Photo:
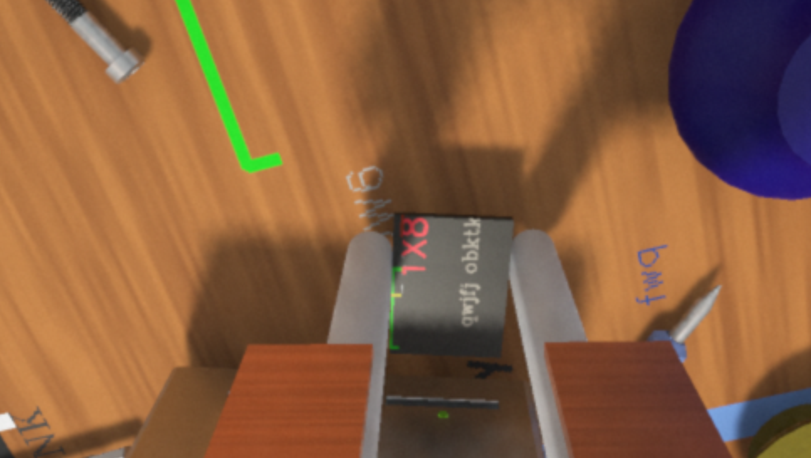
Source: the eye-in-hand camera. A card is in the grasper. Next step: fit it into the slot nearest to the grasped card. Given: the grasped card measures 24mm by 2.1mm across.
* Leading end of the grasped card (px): (445, 353)
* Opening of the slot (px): (442, 402)
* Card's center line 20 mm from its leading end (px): (450, 269)
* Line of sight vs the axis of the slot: 53°
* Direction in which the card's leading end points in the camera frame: [-0.04, 0.92, 0.38]
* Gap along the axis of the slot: 11.3 mm
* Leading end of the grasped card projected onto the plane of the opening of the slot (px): (442, 396)
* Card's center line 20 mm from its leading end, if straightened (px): (450, 271)

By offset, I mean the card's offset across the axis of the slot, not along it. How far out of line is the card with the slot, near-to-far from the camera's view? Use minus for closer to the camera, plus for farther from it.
+2.3 mm

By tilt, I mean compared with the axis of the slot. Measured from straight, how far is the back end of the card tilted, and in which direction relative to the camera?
2°, away from the camera

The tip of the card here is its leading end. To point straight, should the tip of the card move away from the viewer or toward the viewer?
away

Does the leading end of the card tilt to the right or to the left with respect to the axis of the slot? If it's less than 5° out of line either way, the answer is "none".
none
